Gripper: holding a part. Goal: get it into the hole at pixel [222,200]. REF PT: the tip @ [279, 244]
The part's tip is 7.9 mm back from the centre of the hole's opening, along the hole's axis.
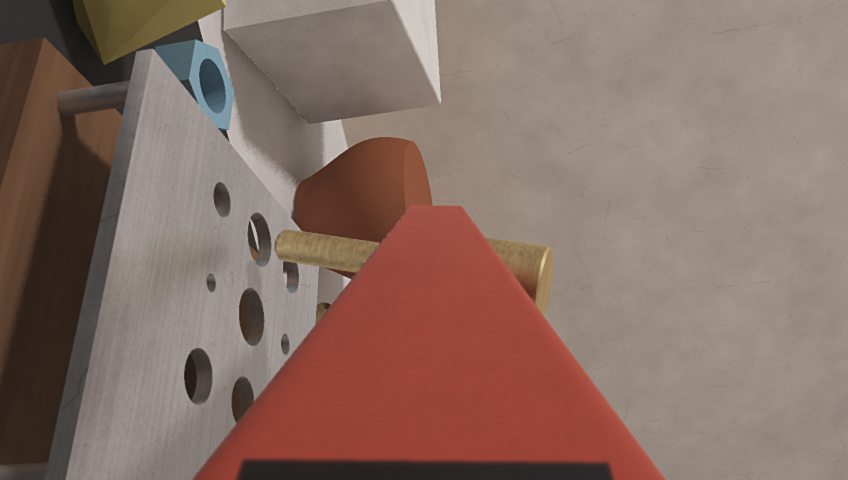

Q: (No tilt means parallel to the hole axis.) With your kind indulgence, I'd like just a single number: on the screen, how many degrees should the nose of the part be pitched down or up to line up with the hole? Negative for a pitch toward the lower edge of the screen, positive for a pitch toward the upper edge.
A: -13°

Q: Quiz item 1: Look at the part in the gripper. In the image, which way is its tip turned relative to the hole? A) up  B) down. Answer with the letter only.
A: A

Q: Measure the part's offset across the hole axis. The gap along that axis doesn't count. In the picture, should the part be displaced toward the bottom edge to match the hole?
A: No

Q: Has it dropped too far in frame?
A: Yes

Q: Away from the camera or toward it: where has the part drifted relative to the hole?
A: Away from it

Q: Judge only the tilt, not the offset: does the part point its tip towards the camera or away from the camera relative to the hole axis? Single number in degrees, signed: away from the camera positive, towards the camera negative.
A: 8

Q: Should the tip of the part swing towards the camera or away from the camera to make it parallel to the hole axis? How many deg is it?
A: towards, 8°

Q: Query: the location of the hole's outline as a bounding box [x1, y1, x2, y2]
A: [213, 182, 230, 217]

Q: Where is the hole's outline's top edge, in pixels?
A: [219, 182]

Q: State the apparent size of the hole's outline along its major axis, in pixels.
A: 36 px

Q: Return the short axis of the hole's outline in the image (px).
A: 16 px

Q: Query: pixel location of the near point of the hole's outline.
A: [213, 200]

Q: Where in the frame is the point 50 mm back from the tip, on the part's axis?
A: [479, 274]

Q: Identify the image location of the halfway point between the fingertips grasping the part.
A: [435, 259]

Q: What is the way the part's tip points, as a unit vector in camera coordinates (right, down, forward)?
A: [-0.94, -0.13, 0.31]

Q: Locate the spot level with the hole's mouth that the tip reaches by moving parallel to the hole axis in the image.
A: [249, 247]
